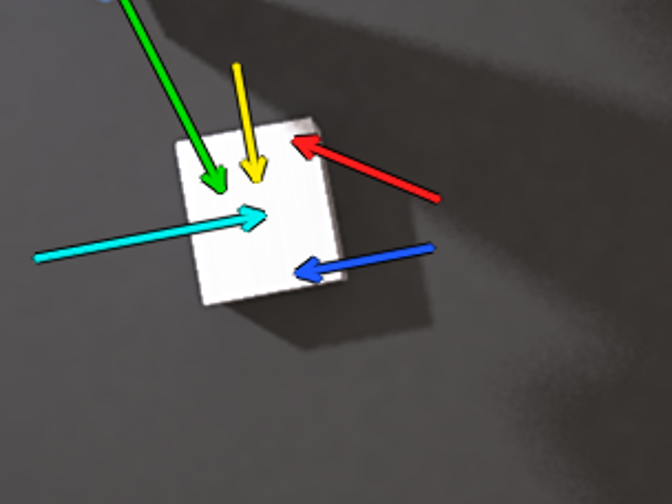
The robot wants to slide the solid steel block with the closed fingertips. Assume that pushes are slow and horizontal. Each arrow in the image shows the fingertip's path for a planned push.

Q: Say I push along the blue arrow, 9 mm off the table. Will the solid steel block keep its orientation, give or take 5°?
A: No
